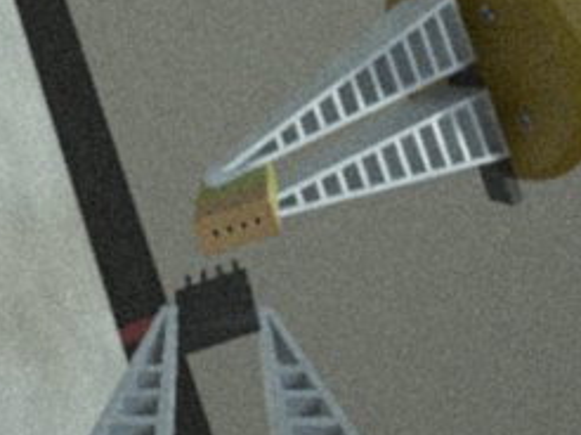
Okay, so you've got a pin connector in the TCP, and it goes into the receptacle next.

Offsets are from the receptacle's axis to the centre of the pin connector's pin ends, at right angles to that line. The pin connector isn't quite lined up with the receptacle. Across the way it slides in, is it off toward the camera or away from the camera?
away
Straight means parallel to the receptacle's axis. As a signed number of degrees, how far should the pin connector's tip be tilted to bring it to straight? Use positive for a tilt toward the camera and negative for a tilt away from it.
+2.9°
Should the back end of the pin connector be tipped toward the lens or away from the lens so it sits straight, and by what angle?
Away from the lens, 2.9°
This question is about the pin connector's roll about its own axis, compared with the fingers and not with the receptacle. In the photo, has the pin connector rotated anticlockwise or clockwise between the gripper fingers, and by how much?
It has rotated 17.3° anticlockwise between the fingers.
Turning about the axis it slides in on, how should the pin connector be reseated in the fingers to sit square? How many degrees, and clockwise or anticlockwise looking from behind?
17.3 degrees clockwise
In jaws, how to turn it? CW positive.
+17.3°
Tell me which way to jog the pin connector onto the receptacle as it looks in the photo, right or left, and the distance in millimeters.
Right, 4.6 millimeters
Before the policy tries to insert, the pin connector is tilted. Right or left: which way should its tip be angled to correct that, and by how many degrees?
Right, 6.5 degrees
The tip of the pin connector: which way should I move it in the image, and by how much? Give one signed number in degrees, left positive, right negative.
-6.5°
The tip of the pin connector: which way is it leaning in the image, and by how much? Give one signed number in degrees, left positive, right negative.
6.5°
